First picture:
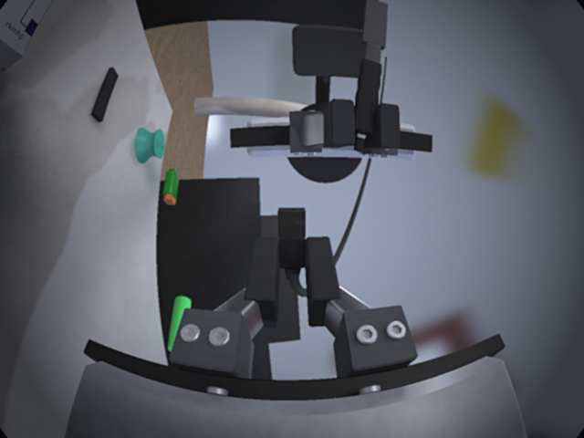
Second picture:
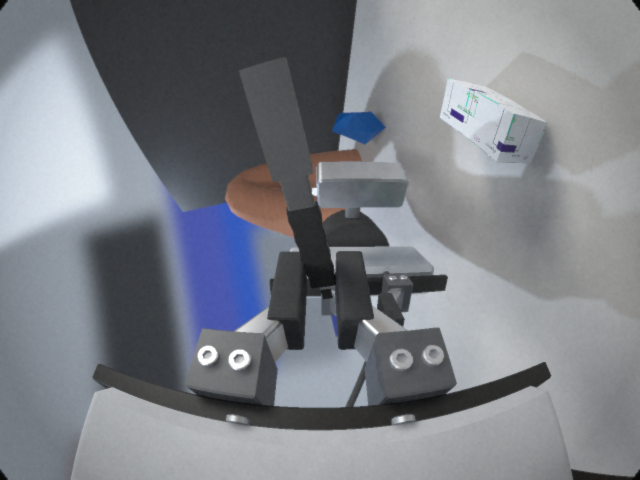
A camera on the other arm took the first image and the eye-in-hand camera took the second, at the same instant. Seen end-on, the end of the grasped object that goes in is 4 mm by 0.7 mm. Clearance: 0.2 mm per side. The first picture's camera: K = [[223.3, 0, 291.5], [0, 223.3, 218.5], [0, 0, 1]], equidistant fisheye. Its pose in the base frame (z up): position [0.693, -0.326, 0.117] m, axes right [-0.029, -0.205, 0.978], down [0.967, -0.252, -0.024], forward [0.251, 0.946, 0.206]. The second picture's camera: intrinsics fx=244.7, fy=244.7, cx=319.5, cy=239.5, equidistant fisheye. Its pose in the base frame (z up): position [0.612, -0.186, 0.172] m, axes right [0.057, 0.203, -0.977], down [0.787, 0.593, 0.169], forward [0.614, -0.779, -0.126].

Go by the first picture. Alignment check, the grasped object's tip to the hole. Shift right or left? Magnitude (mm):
26.2 mm left
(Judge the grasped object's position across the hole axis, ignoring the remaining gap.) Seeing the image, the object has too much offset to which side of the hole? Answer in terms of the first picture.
The right
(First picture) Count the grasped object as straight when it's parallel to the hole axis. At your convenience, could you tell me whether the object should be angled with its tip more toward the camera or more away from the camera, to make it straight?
Away
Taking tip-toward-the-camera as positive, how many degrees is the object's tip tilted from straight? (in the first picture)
3 degrees
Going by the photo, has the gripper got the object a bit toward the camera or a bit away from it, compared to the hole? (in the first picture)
A bit away from the camera, 9.6 mm.
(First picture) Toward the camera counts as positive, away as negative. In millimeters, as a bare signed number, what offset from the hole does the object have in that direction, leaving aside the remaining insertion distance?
-9.6
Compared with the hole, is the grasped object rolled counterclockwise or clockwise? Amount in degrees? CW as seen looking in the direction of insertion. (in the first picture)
Can't tell exactly from this view: somewhere between 29 deg clockwise and 7 deg counterclockwise. I'd look again from closer, or from another side.
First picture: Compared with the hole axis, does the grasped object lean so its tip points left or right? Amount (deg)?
11 deg left
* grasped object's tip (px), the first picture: (358, 151)
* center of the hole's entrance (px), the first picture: (291, 209)
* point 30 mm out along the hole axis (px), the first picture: (290, 130)
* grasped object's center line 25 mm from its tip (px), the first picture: (367, 95)
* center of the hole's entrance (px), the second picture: (384, 316)
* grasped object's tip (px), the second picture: (328, 298)
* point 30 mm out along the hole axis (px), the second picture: (397, 273)
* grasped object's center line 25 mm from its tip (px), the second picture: (314, 250)
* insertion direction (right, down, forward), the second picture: [0.01, 0.79, 0.61]
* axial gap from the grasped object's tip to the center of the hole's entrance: 22.6 mm
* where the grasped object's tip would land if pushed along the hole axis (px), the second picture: (327, 328)
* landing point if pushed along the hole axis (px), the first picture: (356, 205)
